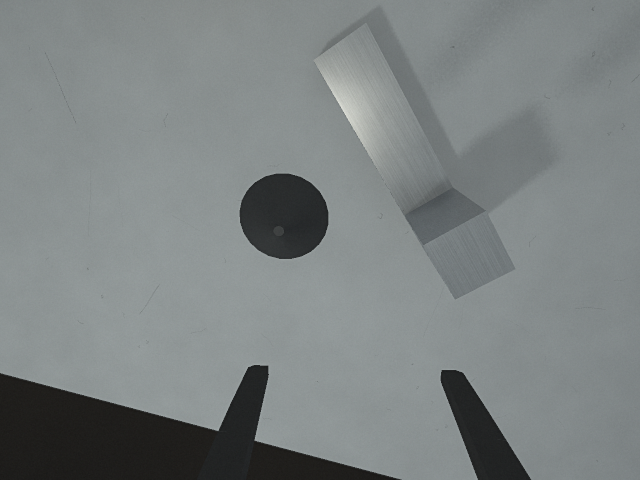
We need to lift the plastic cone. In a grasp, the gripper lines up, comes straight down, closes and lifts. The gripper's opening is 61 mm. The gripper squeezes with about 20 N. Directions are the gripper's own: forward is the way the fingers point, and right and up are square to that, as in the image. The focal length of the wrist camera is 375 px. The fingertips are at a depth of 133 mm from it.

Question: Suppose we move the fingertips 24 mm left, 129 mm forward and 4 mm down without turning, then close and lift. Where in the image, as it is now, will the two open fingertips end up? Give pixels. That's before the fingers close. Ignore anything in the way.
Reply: [263, 247] and [352, 248]

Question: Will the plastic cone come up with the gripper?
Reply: No
